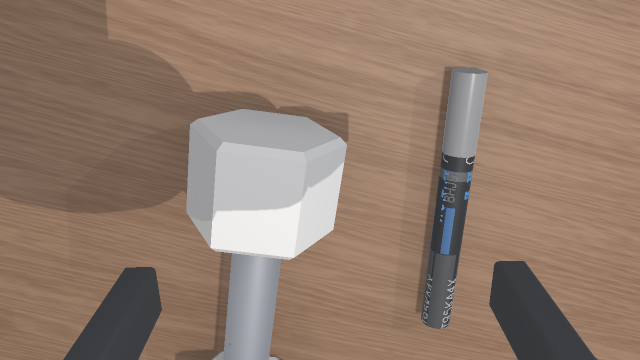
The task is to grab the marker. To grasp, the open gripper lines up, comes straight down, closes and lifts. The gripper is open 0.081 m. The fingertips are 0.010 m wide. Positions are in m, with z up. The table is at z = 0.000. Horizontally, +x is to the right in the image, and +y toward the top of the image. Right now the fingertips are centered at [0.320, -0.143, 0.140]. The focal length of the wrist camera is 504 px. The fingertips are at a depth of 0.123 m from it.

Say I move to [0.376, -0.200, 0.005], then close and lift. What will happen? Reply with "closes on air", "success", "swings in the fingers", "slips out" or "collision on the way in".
success
